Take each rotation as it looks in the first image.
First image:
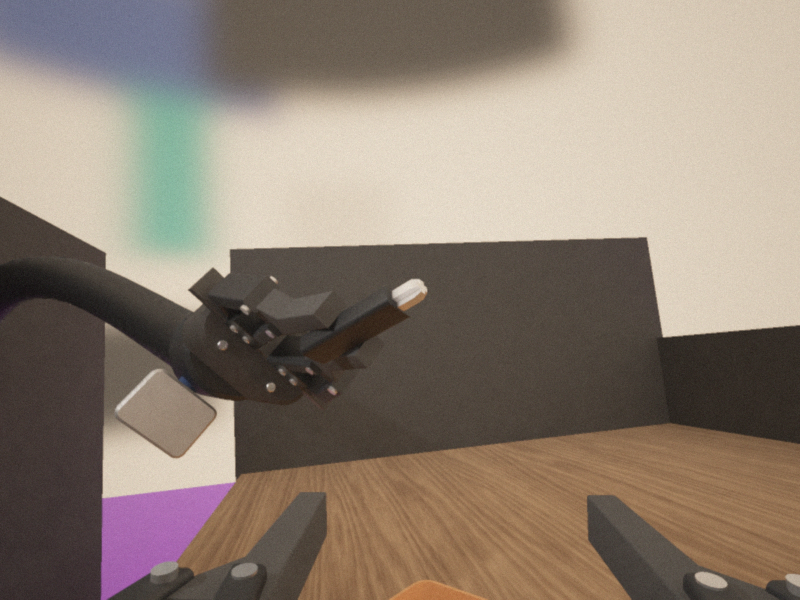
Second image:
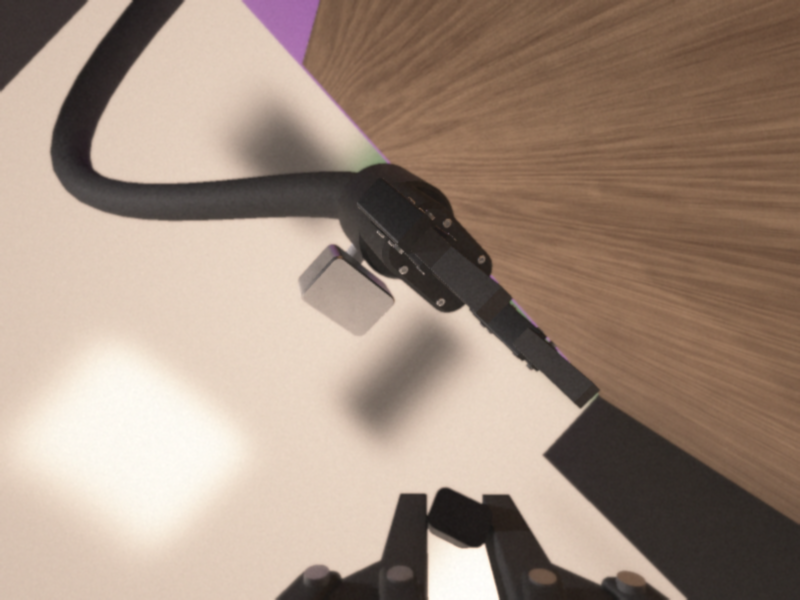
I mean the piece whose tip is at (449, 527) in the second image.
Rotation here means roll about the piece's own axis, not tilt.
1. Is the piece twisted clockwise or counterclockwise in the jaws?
counterclockwise
